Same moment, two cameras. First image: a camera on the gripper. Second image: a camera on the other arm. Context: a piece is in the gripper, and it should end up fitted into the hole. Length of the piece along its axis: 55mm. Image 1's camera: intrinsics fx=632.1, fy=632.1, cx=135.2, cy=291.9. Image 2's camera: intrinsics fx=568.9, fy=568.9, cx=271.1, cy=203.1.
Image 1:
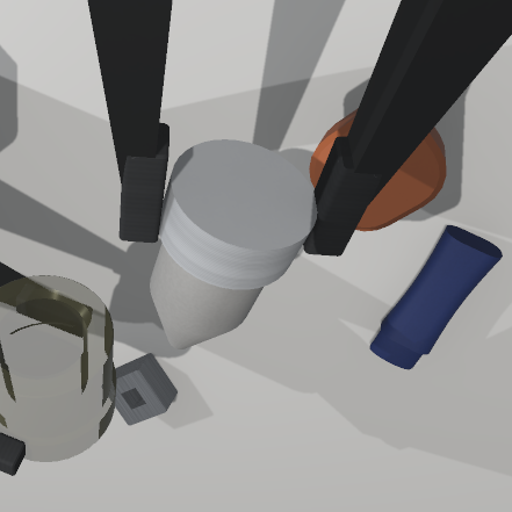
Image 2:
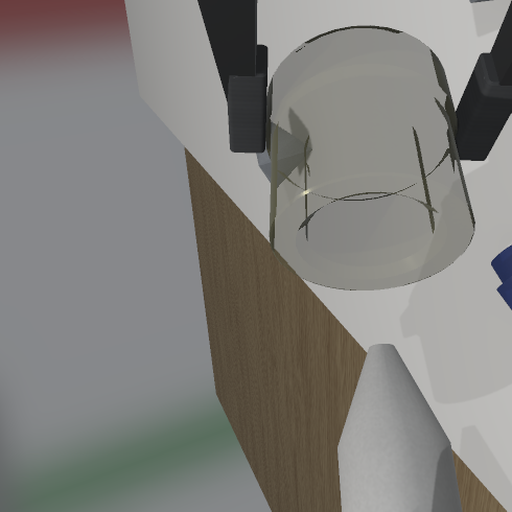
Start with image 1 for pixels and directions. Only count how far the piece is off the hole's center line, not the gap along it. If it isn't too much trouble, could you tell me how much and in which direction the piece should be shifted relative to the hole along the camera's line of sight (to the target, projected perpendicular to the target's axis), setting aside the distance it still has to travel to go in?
4.4 mm away from the camera
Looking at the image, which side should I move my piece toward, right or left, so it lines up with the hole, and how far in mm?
Left, 36.5 mm
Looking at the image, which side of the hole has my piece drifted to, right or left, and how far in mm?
Right, 36.5 mm
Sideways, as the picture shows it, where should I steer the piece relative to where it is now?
Further left
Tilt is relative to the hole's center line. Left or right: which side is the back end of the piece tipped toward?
Right
